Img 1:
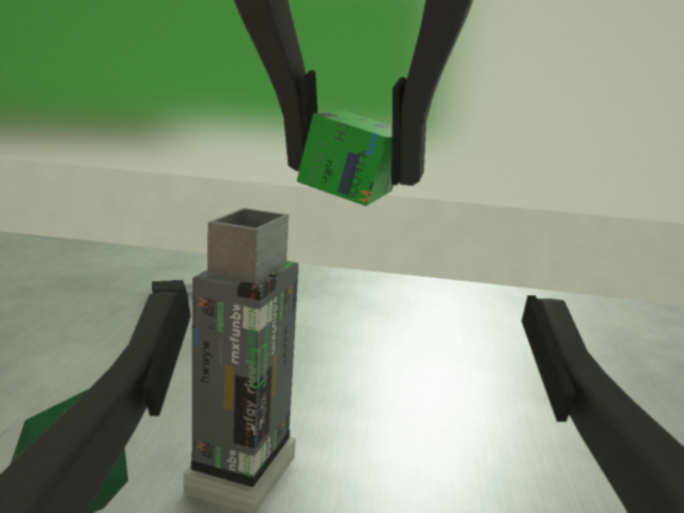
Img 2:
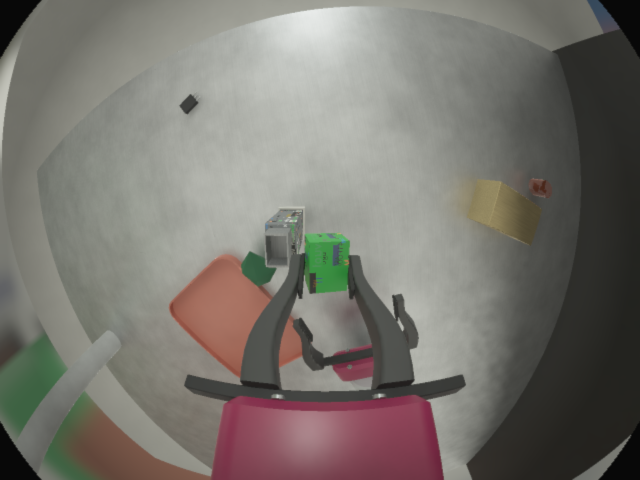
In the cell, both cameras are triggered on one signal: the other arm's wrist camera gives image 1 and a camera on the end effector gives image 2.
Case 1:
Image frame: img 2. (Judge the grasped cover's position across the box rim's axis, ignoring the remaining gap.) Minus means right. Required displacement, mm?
30.3 mm

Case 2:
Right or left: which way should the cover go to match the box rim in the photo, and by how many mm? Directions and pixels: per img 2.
Left, 30.3 mm

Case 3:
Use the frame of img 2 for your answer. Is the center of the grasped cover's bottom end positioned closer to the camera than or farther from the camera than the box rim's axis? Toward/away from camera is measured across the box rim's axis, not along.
closer

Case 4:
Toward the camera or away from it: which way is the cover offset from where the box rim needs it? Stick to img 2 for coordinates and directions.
Toward

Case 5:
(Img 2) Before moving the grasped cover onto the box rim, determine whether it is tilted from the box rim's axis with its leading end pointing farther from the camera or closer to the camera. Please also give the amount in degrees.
4.0 degrees farther

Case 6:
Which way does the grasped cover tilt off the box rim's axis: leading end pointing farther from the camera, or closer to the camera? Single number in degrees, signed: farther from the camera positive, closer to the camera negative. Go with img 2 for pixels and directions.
4.0

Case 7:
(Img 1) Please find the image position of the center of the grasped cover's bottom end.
[346, 187]

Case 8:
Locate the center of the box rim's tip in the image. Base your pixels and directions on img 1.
[250, 217]

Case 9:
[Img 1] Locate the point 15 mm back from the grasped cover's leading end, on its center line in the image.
[360, 140]

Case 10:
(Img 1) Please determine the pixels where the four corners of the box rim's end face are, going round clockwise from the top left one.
[207, 221], [244, 207], [289, 214], [257, 229]

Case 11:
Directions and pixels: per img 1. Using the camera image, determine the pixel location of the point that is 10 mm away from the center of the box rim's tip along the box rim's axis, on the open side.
[251, 187]

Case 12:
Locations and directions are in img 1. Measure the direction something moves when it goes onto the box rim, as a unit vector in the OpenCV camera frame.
[-0.07, 0.96, 0.29]

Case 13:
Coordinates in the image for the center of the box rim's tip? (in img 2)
[276, 250]

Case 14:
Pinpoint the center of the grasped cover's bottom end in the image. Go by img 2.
[321, 256]

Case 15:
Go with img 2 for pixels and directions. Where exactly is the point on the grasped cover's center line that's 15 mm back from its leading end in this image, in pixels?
[327, 264]

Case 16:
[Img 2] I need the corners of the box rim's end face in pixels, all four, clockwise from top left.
[263, 233], [287, 233], [289, 267], [265, 267]

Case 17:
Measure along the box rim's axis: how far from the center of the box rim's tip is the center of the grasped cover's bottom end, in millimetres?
14.0 mm

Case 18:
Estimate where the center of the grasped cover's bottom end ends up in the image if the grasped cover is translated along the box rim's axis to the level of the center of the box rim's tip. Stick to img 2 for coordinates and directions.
[321, 249]

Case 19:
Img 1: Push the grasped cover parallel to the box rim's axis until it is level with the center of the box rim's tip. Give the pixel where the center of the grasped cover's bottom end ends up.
[343, 230]
